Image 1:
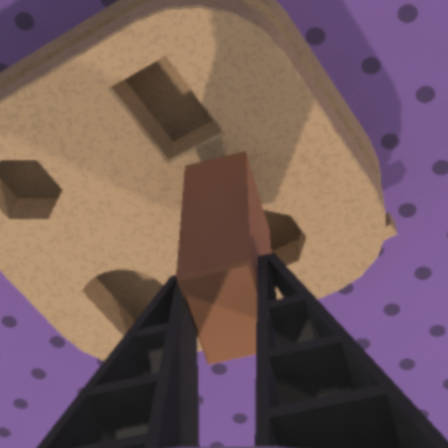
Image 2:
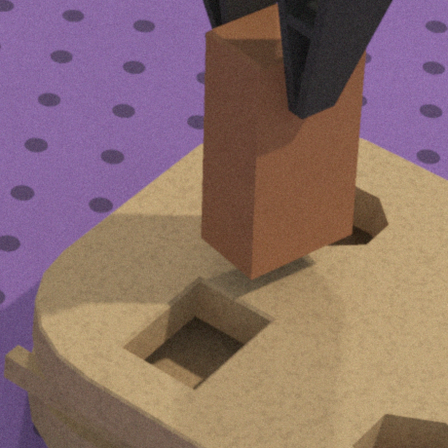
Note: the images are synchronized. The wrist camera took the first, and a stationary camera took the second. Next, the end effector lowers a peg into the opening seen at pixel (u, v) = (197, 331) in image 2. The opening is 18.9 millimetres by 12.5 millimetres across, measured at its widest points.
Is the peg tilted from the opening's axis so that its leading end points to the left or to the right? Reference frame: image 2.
Right
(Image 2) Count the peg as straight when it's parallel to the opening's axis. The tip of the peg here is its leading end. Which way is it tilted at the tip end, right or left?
right
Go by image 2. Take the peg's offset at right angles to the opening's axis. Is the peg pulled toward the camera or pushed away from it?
pushed
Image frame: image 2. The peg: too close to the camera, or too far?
Too far
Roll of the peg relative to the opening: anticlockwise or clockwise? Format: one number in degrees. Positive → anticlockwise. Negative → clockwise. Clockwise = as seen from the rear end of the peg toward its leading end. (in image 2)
-18
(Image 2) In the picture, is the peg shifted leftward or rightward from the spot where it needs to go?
It's shifted rightward.
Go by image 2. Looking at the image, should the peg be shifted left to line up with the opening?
Yes
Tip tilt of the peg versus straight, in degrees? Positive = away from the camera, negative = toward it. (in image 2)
-2°
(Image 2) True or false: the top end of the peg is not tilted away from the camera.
False
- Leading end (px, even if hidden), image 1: x=227, y=197
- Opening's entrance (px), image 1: x=166, y=110
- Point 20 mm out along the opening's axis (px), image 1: x=151, y=168
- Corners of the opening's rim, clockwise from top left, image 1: x=110, y=88, x=165, y=56, x=221, y=133, x=168, y=161
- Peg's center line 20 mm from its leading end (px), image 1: x=228, y=256
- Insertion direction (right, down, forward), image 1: [0.06, -0.52, 0.85]
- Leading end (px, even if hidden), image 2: x=276, y=238
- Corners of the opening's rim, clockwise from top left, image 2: x=122, y=345, x=200, y=279, x=271, y=318, x=194, y=387
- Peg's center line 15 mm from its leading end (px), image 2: x=280, y=155
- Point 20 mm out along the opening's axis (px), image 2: x=213, y=224
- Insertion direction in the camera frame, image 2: [-0.03, 0.74, 0.67]
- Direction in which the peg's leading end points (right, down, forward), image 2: [0.06, 0.78, 0.63]
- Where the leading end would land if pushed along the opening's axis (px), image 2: x=272, y=259
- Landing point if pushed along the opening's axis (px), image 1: x=229, y=185
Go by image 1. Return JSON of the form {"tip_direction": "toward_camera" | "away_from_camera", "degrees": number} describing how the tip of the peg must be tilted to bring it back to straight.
{"tip_direction": "toward_camera", "degrees": 5}
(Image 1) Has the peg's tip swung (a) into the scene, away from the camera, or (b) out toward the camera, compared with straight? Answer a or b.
a
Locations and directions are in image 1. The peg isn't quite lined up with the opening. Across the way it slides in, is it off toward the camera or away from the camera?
away
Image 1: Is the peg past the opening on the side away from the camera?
Yes
